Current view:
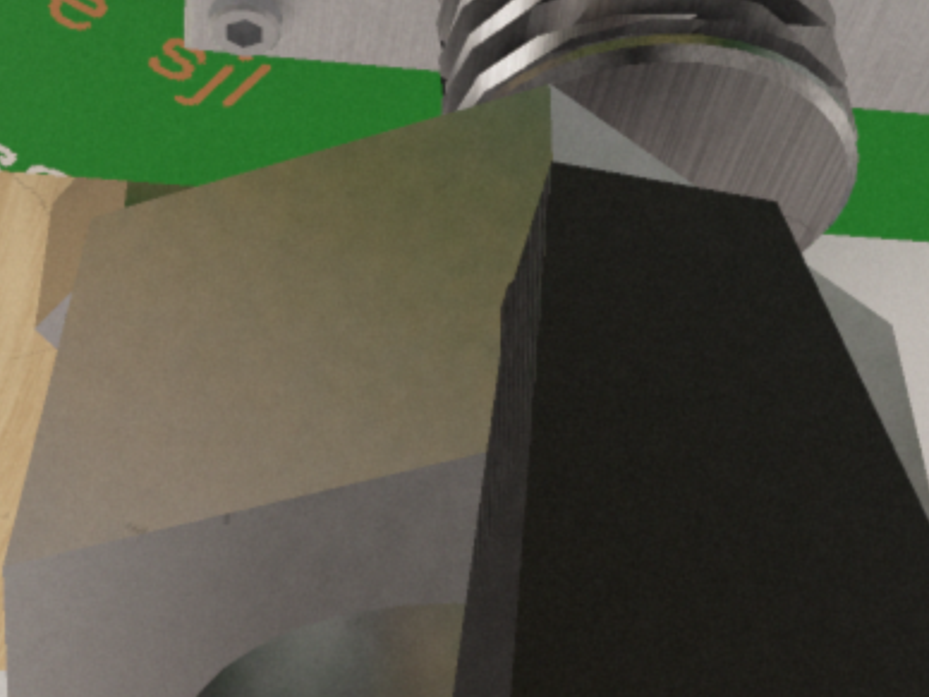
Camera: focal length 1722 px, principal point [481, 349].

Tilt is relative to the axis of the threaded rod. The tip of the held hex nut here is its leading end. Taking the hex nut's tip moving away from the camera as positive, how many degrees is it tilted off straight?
11°
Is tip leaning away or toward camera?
away
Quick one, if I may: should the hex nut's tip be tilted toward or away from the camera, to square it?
Toward
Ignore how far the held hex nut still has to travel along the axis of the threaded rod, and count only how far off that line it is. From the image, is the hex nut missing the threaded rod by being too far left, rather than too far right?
Yes
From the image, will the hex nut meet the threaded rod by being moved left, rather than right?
No
